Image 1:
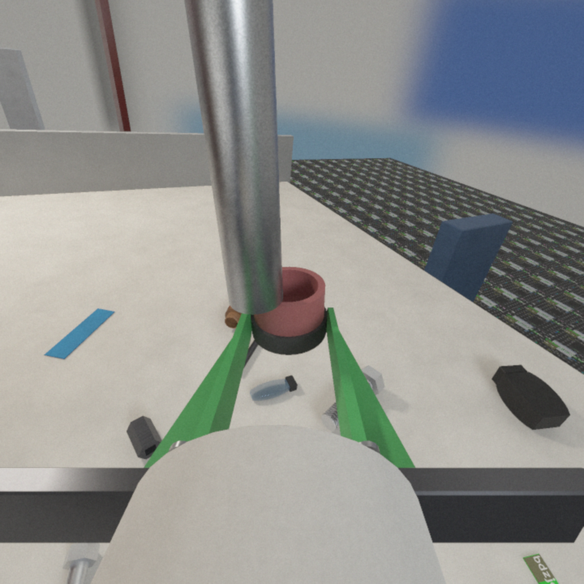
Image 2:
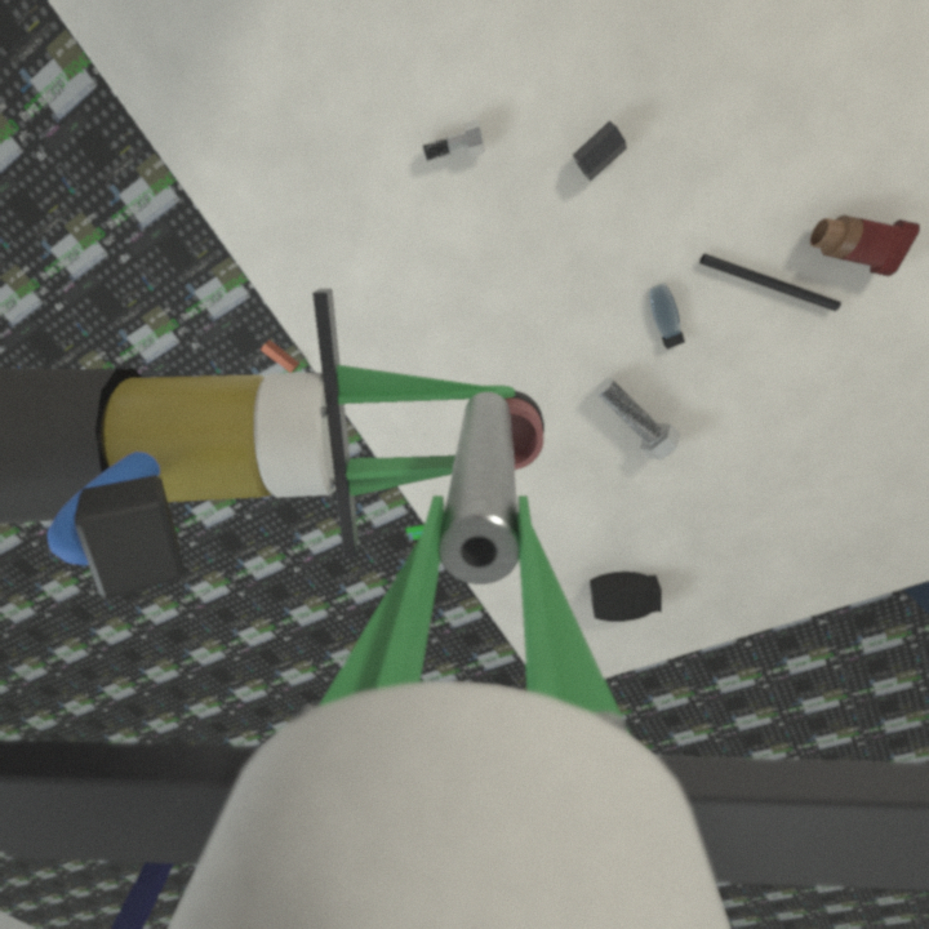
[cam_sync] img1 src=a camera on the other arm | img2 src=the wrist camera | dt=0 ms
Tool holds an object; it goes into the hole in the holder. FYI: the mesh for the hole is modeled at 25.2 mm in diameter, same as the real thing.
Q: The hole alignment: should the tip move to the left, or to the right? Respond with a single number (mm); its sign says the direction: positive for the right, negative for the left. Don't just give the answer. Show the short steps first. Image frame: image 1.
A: Tip at (256, 297), hole at (288, 284)
Gap along the axis ≈ 0.8 mm
Pushed straight in, it lands at (256, 299)
Its miss has a component of 32.9 px to the left
Scale that way ≈ 2.47 px/mm
Offset = 32.9 / 2.47 = 13.3 mm
Answer: 13.3

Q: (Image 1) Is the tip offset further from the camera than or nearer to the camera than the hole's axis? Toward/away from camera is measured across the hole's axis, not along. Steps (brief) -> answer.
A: Image 1: tip at (256, 297), hole at (288, 284)
Image 2: tip at (487, 414), hole at (510, 439)
Let g be the gap along the axis, d the offset away from image 1's camera, and s the offset to the right in image 1
s ≈ -13.3 mm
In image 1 it looks -4.9 mm out along the axis: 0.84 g + 0.54 d + 0.03 s = -4.9
In image 2 it looks -9.7 mm across the axis (right is positive): 1.0 d + 0.01 s = -9.7
Solving: g = 0.8 mm, d = -9.6 mm
Answer: nearer
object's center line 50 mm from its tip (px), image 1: (244, 163)
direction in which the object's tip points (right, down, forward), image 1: [0.00, 0.84, 0.55]
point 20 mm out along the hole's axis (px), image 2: (511, 456)
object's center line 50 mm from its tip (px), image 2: (484, 458)
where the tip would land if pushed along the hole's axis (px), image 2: (487, 414)
